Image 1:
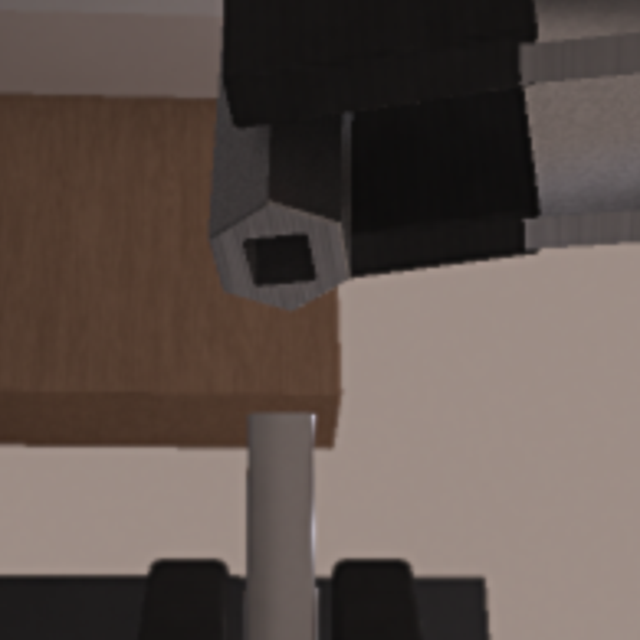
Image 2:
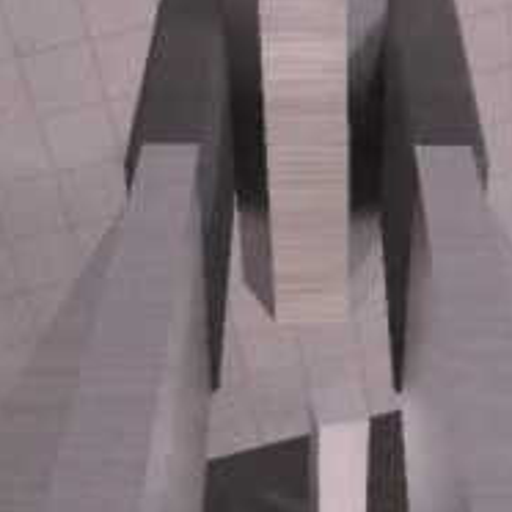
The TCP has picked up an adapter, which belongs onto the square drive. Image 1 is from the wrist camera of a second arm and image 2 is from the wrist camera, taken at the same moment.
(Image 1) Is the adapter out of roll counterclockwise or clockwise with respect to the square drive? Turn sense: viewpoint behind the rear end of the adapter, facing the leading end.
Clockwise
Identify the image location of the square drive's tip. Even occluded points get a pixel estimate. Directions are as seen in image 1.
[280, 435]
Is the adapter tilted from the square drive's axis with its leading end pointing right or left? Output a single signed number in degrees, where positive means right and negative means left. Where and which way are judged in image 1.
-1.6
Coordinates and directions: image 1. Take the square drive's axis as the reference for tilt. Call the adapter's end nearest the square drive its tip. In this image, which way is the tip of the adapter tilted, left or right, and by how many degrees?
Left, 1.6 degrees
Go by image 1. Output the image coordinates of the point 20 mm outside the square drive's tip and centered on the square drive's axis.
[280, 284]
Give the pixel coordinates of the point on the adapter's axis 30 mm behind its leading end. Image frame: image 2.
[305, 55]
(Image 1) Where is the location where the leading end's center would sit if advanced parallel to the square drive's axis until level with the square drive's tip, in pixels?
[280, 413]
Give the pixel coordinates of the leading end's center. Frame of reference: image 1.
[280, 260]
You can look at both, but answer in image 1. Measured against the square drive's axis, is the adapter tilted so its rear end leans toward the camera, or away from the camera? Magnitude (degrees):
Toward, 1.3°
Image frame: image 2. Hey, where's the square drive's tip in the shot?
[338, 404]
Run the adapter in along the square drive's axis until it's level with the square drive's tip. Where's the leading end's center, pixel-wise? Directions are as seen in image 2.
[312, 407]
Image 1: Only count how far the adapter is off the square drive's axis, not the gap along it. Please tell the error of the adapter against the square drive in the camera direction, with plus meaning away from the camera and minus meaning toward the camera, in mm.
-3 mm
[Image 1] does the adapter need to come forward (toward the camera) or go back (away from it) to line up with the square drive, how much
back, 3 mm
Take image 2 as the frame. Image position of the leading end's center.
[312, 281]
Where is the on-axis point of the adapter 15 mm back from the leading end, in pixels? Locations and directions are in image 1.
[284, 155]
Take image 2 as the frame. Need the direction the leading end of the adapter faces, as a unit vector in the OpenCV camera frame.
[0.01, 0.80, 0.60]
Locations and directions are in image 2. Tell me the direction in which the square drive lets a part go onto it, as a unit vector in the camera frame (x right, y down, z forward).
[0.00, 0.82, 0.57]
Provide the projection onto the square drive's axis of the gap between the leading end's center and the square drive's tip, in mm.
20 mm
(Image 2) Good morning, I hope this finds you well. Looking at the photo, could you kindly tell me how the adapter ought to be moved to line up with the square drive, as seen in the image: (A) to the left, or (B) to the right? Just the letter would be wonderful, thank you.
B
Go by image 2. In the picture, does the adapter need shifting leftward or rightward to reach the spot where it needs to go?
It needs shifting rightward.
